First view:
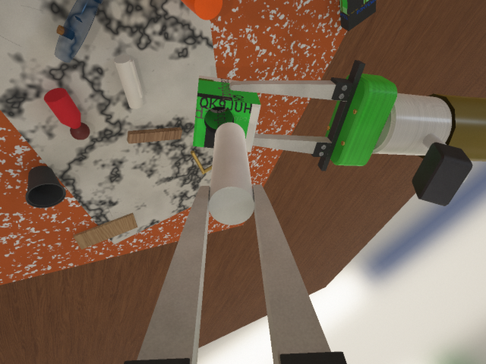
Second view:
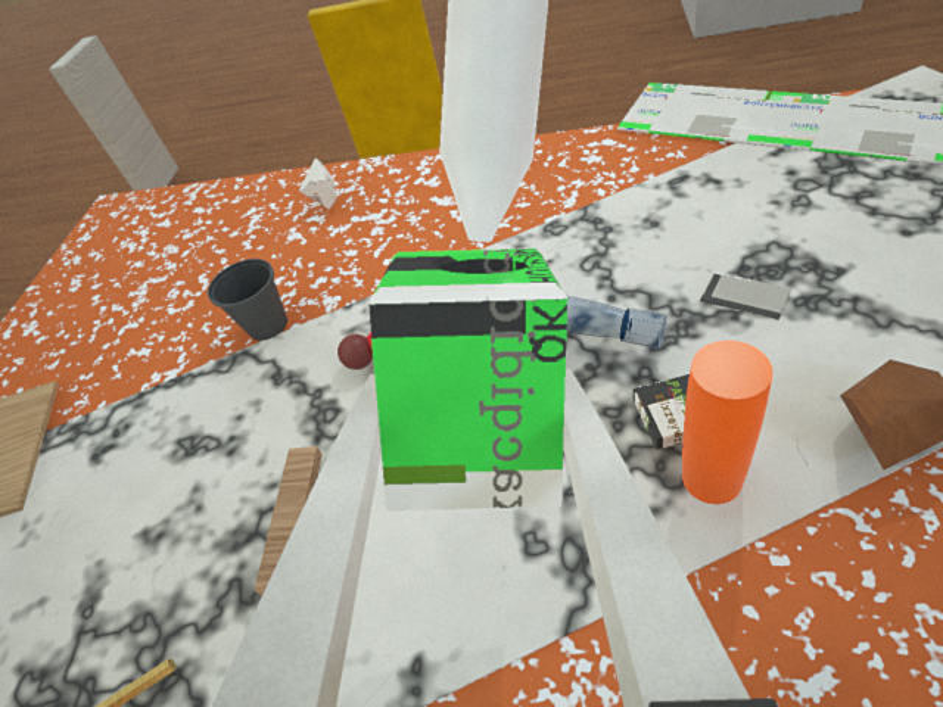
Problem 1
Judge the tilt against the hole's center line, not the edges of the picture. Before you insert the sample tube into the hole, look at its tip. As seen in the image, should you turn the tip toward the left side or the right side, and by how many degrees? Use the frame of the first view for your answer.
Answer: The left side, 2.0 degrees
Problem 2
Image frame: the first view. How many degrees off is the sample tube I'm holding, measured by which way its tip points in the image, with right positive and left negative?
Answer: 2.0°
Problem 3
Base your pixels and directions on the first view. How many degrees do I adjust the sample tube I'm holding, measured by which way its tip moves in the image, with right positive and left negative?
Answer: -2.0°
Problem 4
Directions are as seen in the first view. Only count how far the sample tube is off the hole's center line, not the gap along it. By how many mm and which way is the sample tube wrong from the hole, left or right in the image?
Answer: 8 mm right
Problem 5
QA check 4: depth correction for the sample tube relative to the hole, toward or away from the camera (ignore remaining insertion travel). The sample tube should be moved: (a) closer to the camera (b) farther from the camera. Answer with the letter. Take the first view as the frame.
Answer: a
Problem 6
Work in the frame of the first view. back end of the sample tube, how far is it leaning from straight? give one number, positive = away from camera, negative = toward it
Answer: -6.3°
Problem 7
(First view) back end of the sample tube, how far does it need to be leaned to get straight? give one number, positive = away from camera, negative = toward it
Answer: +6.3°
